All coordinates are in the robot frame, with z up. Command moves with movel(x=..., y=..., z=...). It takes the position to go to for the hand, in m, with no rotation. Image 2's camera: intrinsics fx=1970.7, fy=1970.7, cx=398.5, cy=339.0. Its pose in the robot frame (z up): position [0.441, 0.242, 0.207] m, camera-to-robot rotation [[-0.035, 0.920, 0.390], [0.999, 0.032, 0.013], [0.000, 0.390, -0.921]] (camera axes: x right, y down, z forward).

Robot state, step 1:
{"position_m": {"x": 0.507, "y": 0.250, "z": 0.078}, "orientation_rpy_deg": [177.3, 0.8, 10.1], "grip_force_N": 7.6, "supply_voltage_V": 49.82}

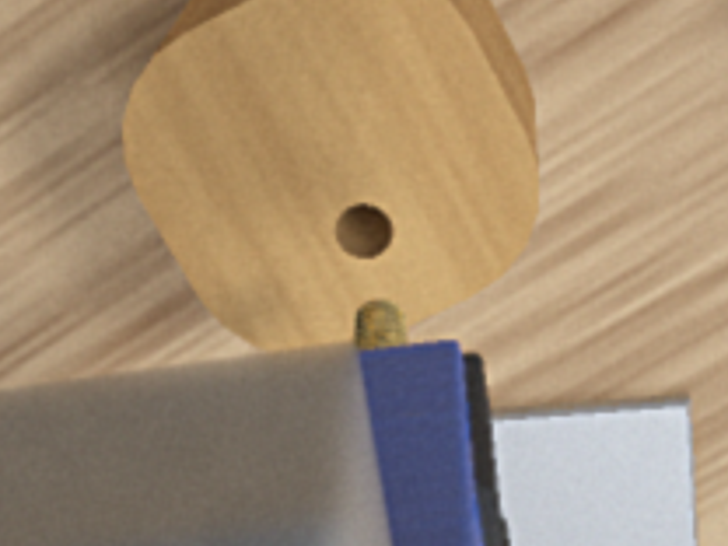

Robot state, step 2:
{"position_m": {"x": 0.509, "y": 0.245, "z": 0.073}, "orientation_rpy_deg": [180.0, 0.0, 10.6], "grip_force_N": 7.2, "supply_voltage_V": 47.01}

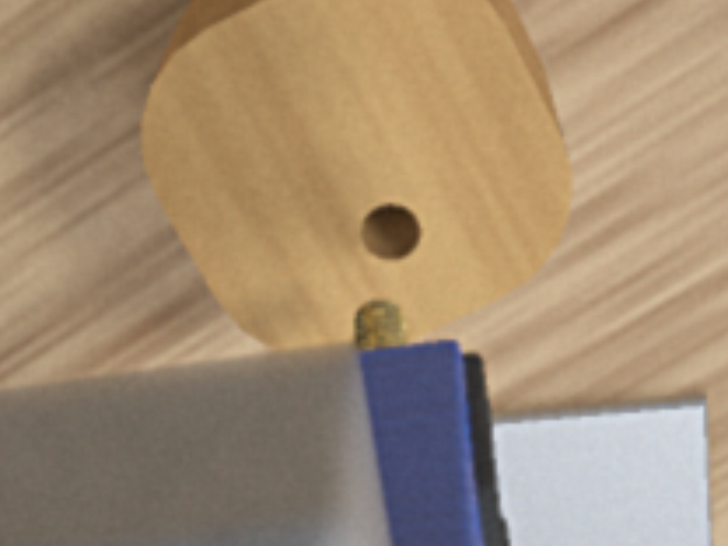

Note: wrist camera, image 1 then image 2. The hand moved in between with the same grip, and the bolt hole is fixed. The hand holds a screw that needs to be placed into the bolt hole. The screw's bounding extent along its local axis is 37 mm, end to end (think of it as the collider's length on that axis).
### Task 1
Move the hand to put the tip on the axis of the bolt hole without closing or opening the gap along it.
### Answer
movel(x=0.505, y=0.246, z=0.073)
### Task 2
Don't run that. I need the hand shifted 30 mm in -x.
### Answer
movel(x=0.479, y=0.245, z=0.073)
